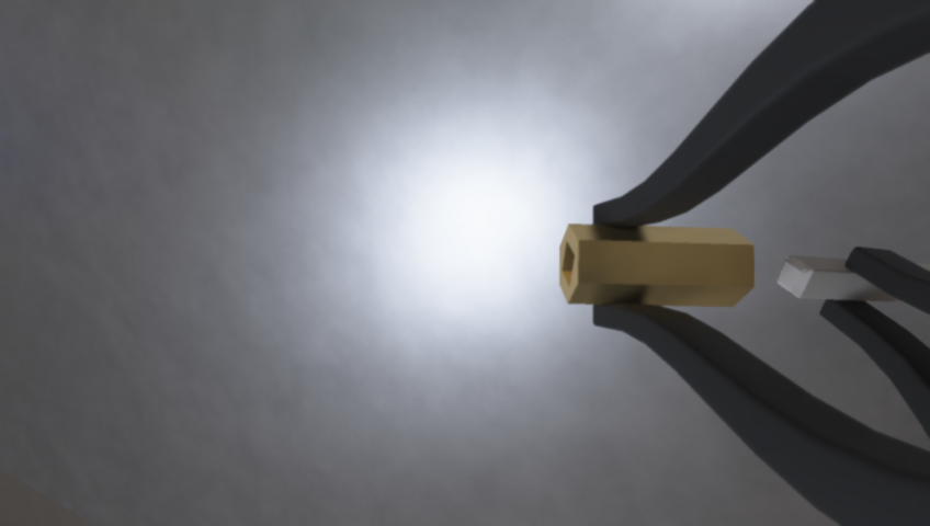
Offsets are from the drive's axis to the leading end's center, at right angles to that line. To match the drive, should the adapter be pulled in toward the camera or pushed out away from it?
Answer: Pulled in
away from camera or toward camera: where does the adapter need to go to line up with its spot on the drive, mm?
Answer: toward camera, 3 mm
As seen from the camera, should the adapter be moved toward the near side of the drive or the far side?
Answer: near
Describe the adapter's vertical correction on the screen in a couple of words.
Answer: Move it down
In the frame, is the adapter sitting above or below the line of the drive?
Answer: Above
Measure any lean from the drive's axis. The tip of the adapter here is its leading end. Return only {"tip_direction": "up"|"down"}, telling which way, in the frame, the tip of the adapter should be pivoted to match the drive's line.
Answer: {"tip_direction": "down"}
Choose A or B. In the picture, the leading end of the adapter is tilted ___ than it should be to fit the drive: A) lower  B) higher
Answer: B
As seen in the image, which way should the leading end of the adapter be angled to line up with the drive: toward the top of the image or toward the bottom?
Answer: bottom
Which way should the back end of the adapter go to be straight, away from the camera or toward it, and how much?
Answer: Toward the camera, 9 degrees.
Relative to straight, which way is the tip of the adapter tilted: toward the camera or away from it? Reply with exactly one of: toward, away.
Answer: toward
